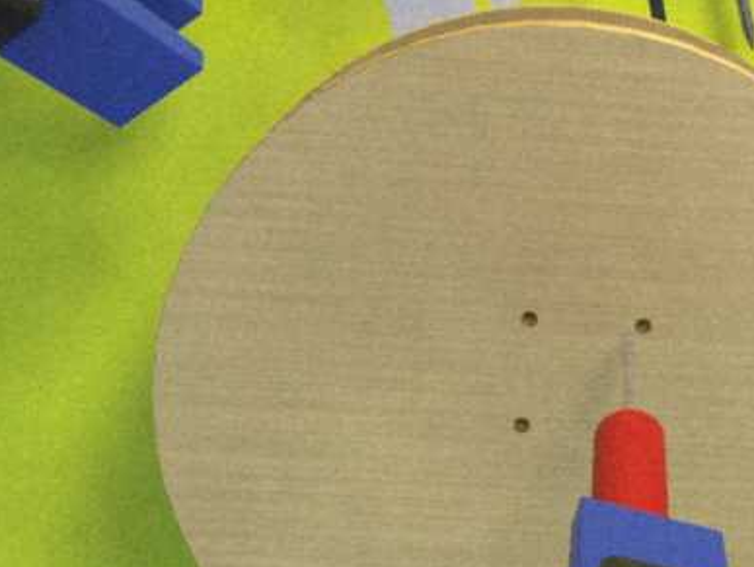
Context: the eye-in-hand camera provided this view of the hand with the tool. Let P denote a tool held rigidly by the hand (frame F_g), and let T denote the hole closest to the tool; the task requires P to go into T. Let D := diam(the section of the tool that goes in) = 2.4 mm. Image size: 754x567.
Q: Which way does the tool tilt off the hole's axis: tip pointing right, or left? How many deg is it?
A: Right, 4.8°
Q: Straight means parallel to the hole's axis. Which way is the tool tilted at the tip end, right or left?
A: Right
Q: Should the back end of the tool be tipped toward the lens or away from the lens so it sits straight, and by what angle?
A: Toward the lens, 8.0°
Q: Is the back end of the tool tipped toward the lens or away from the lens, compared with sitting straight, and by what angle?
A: Away from the lens, 8.0°
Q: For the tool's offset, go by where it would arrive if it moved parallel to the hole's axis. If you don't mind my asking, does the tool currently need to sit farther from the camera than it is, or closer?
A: farther
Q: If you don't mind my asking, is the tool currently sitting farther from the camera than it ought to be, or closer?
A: closer
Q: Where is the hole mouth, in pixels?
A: (643, 326)
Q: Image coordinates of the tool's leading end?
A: (629, 324)
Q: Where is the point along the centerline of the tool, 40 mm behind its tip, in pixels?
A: (629, 461)
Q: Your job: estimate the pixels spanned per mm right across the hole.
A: 5.5
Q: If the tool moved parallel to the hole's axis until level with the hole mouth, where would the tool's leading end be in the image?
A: (628, 319)
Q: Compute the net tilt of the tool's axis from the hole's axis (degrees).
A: 9.3°
